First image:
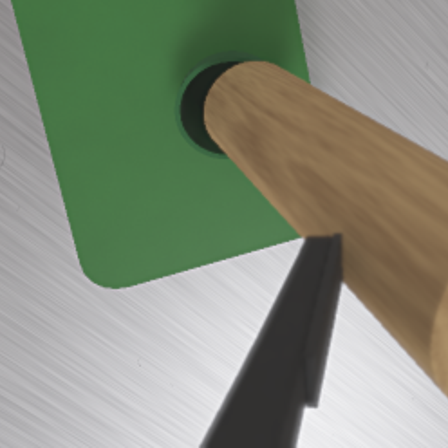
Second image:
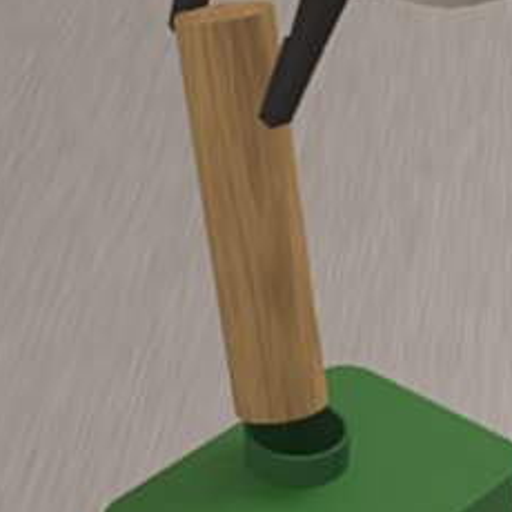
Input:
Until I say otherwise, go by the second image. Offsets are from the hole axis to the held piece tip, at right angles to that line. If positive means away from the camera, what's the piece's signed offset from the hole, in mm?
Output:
+4.0 mm
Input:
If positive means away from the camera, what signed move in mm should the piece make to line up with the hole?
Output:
-4.0 mm
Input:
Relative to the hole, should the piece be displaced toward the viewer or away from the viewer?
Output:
Toward the viewer
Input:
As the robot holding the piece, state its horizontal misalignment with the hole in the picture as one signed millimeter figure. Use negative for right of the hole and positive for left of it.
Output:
+5.0 mm
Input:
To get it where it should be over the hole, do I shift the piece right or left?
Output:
right
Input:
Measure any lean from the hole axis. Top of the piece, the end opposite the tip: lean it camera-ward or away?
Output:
Camera-ward
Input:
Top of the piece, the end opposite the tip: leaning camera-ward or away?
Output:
Away
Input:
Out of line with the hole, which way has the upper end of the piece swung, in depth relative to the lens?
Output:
Away from the lens
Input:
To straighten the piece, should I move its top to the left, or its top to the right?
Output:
Top to the right
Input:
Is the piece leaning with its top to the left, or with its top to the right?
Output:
Top to the left
